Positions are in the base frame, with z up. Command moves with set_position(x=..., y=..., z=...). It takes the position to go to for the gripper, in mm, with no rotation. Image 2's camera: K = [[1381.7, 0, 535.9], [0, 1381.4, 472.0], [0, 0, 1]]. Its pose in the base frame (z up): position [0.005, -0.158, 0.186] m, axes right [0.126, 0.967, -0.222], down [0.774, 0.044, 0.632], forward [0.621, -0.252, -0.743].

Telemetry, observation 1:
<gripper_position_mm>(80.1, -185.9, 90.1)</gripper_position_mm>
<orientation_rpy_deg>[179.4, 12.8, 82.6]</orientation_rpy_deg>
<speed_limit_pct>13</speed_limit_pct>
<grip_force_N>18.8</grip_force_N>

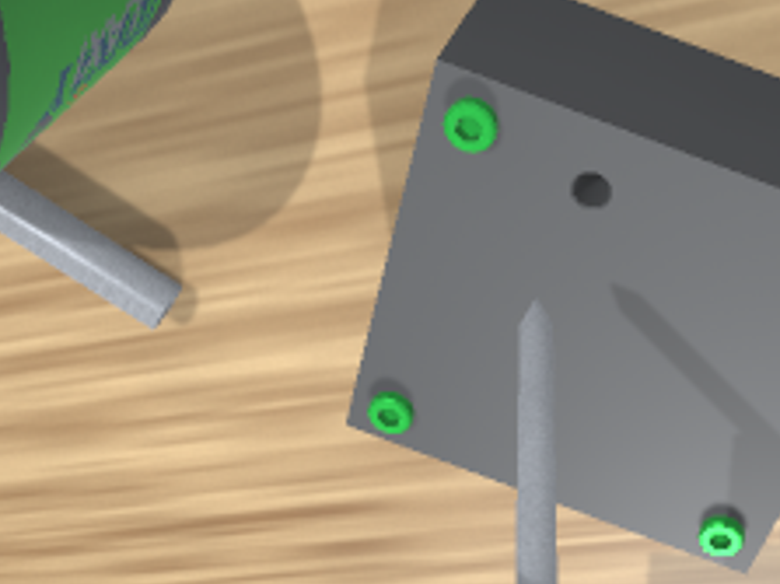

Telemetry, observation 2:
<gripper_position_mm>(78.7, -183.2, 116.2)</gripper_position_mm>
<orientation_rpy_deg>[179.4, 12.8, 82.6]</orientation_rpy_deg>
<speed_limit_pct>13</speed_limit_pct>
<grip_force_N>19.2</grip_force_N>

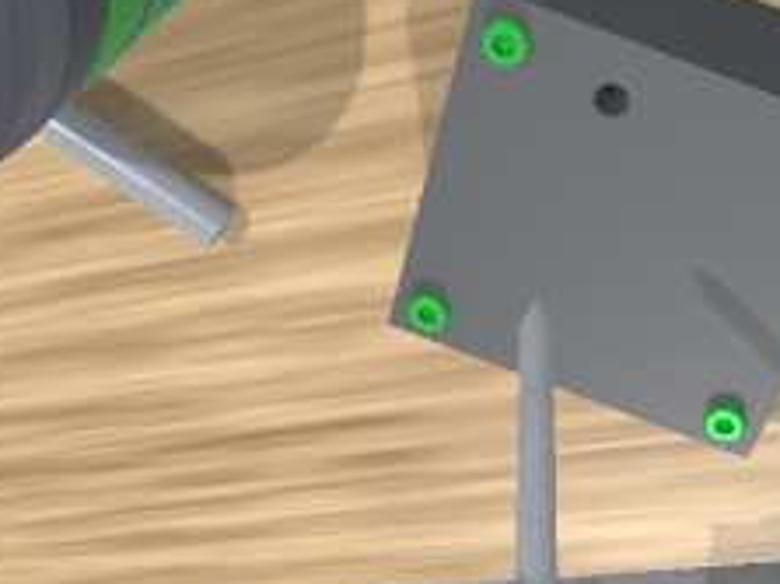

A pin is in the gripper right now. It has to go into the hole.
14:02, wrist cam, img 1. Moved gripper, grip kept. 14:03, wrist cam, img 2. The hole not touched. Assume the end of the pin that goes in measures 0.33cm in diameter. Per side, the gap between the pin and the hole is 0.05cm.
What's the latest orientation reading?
[179.4, 12.8, 82.6]
